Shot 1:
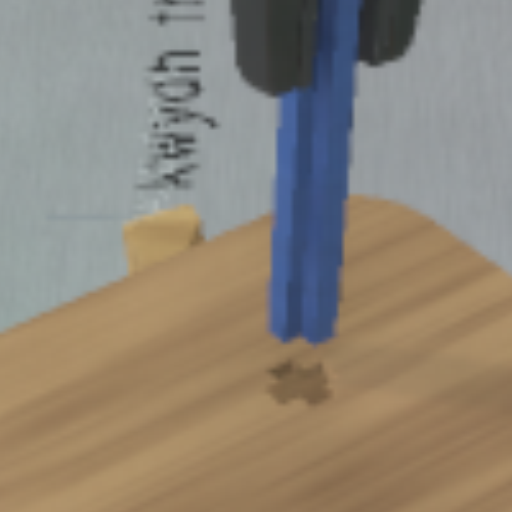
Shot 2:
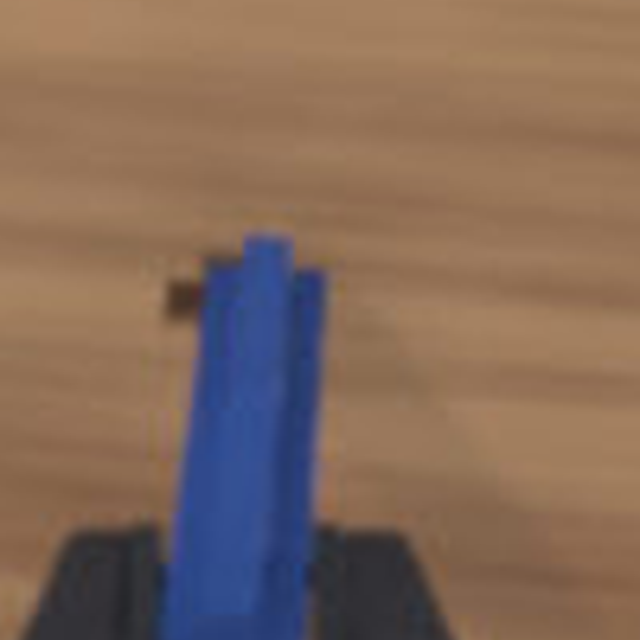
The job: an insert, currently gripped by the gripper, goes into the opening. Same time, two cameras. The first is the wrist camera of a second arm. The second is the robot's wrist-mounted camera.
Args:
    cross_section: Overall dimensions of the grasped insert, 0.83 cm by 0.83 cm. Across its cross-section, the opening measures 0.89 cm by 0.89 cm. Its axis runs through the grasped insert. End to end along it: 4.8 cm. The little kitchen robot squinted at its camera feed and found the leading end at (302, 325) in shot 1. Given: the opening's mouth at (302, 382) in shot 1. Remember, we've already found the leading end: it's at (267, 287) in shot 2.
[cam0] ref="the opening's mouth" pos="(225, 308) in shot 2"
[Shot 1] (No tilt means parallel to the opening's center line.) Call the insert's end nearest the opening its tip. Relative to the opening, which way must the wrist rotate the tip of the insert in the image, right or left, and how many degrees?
Right, 3.7 degrees
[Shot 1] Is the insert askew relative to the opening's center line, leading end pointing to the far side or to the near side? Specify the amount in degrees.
near side, 2.7 deg
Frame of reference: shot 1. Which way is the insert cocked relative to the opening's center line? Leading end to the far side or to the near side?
near side
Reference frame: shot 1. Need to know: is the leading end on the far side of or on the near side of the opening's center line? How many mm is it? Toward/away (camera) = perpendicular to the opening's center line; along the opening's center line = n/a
far side, 6 mm
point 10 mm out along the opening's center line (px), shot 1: (301, 314)
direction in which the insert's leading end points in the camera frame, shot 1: [-0.03, 0.71, 0.70]
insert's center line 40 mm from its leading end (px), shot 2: (237, 596)
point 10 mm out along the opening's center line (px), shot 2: (205, 373)
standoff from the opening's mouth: 4 mm
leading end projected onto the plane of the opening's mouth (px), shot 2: (275, 260)
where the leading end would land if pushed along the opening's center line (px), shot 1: (303, 354)
